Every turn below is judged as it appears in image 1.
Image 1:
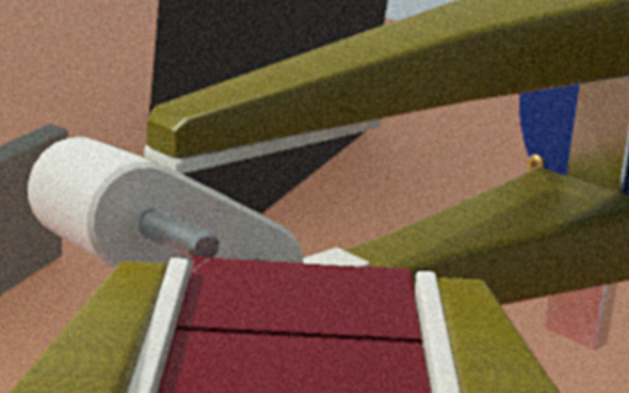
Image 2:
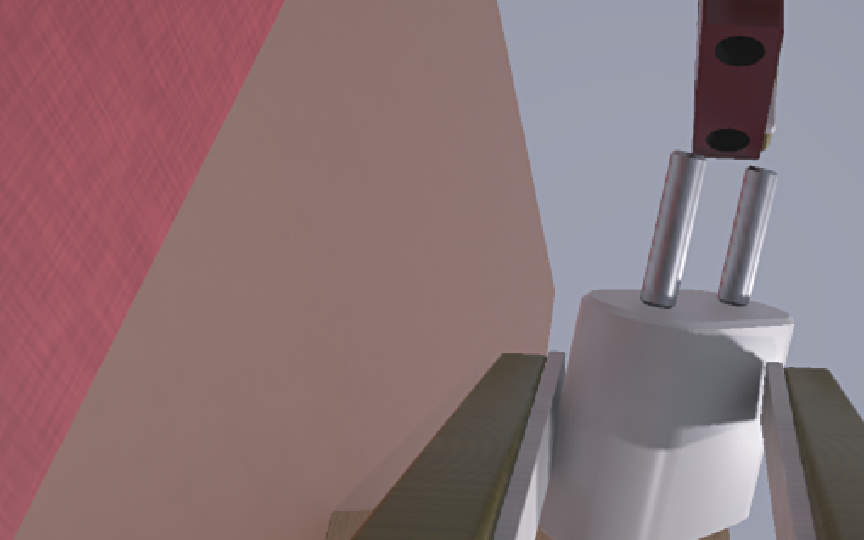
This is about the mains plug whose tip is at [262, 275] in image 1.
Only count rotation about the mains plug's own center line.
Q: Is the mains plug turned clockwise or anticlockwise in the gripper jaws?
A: Clockwise
